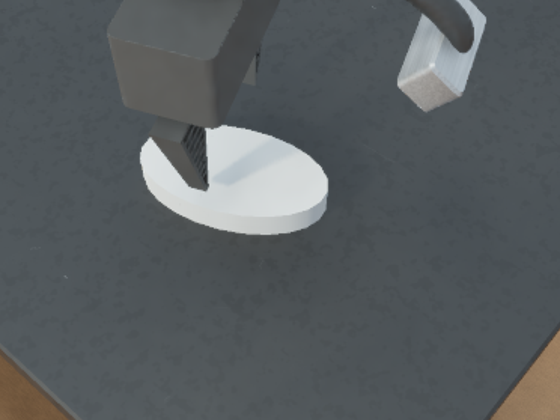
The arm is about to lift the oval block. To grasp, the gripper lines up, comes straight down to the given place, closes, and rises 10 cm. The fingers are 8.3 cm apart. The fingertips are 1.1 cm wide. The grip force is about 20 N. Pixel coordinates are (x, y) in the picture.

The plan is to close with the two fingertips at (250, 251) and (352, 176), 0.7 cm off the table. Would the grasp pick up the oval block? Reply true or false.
false
